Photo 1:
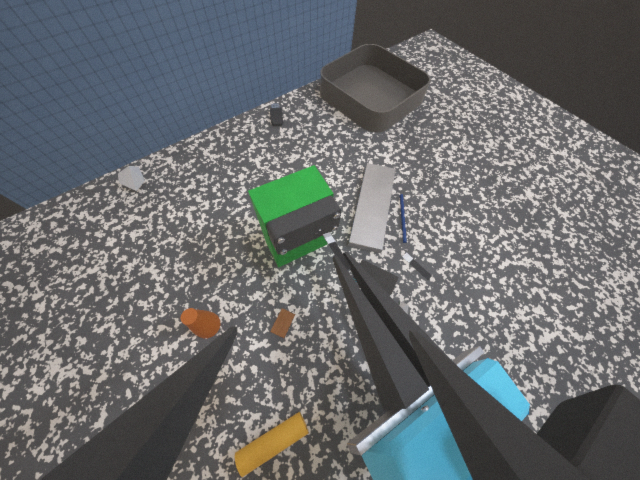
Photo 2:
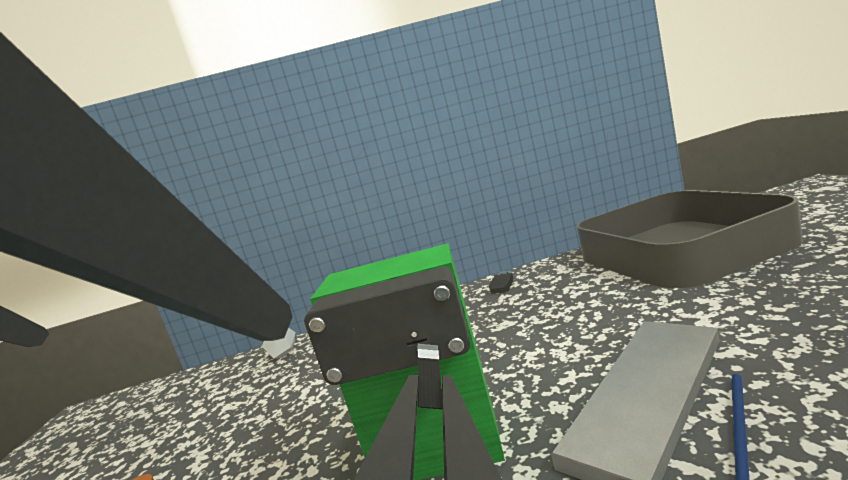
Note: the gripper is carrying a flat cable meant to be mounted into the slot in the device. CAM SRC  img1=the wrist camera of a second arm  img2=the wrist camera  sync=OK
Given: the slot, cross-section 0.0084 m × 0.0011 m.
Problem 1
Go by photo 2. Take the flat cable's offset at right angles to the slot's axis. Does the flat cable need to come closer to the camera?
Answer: No.
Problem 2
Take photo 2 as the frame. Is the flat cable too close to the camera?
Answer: Yes.
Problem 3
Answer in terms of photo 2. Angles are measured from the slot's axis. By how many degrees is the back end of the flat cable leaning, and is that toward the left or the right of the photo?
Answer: 2°, toward the right.
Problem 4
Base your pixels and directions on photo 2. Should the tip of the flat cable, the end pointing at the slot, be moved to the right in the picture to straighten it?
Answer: Yes
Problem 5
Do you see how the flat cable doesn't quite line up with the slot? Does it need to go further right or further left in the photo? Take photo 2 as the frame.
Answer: It needs to go further left.
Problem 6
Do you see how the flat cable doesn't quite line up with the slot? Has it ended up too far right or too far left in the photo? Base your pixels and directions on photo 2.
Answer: It's ended up too far right.
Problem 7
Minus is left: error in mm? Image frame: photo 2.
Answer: 4.6 mm
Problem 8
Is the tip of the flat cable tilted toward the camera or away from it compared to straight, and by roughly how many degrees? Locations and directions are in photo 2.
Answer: Toward the camera, 3°
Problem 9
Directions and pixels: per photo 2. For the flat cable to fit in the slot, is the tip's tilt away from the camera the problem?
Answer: No
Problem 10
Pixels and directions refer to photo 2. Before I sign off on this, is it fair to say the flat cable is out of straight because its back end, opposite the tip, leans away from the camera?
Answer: Yes
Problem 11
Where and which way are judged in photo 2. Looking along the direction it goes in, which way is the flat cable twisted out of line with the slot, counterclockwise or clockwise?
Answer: It's twisted 22° clockwise out of line.
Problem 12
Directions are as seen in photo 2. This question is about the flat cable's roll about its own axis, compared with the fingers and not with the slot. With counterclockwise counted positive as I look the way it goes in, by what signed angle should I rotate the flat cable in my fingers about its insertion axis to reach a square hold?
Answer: 6°
